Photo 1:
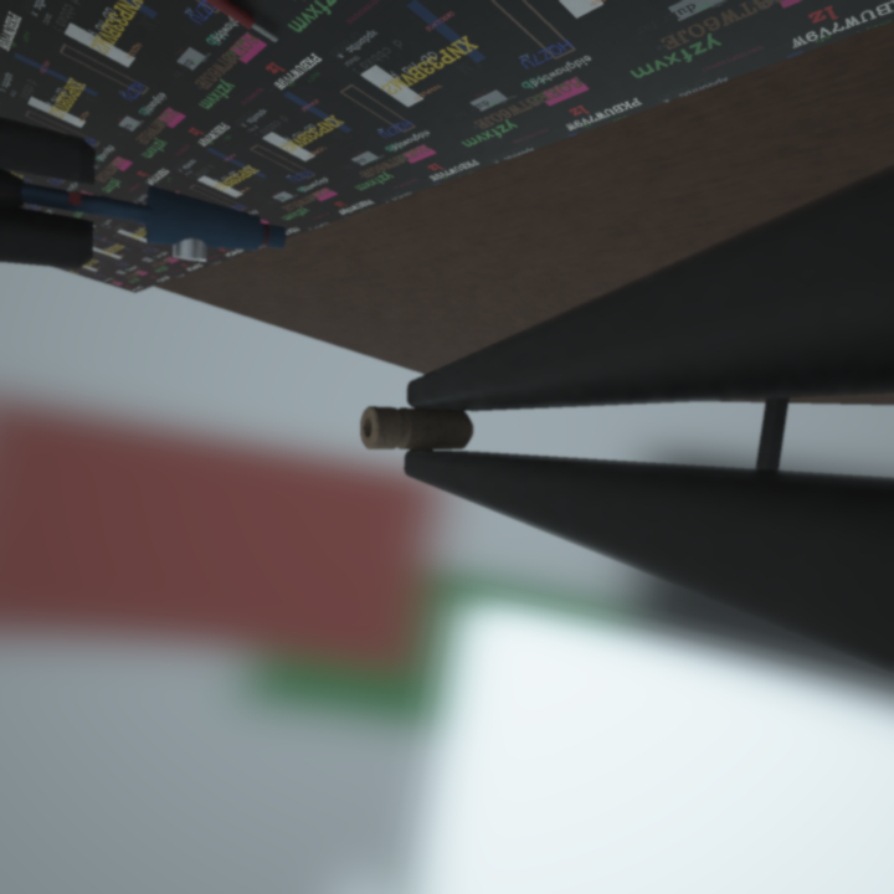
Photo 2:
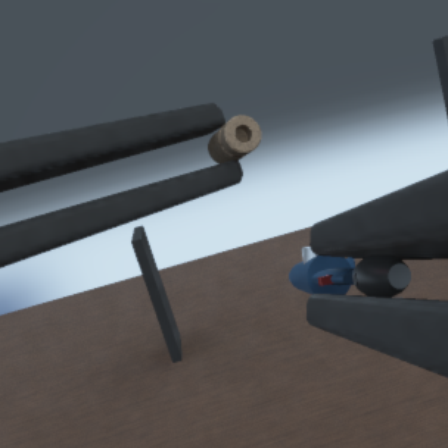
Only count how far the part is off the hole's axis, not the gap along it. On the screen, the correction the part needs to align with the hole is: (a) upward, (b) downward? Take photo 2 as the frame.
(a) upward

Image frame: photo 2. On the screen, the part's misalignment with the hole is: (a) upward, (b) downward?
(b) downward

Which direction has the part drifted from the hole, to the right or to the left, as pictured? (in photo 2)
It has drifted to the right.
